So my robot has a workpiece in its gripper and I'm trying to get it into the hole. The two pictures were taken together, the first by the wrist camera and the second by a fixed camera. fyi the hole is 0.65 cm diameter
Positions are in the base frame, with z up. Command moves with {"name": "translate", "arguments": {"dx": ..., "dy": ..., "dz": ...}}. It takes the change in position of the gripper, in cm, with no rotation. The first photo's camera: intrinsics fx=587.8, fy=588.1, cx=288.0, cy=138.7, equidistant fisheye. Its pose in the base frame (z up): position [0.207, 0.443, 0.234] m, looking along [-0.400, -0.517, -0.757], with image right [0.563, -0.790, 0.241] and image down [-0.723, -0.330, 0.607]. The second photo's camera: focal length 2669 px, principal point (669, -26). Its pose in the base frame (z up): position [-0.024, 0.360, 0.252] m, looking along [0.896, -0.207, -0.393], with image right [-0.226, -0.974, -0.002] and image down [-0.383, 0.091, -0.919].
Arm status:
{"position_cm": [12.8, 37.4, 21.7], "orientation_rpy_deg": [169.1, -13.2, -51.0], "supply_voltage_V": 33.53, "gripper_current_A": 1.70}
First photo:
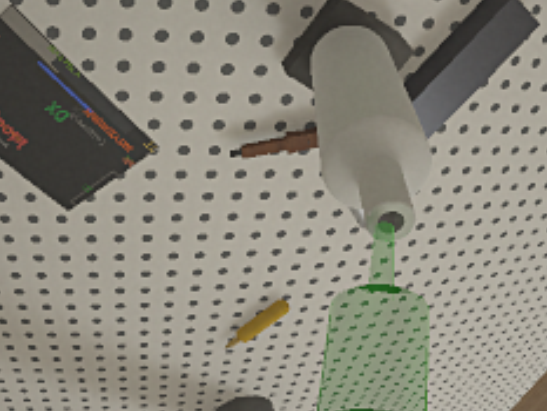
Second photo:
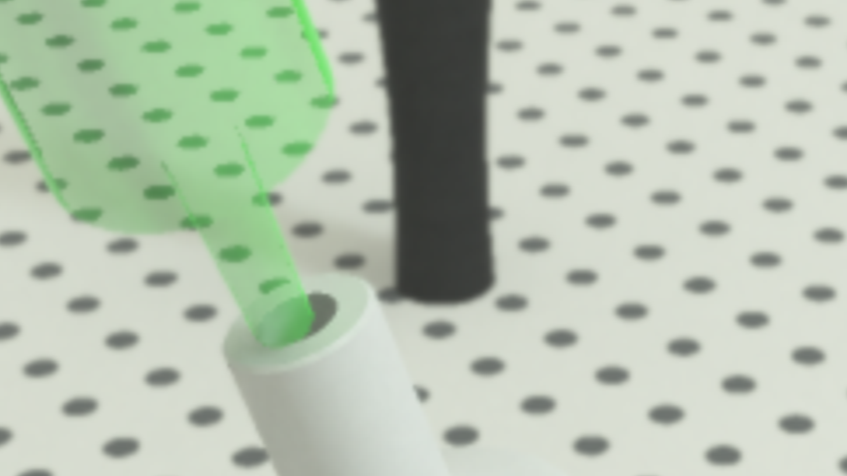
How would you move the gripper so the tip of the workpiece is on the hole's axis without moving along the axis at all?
{"name": "translate", "arguments": {"dx": 0.2, "dy": -0.1, "dz": 0.0}}
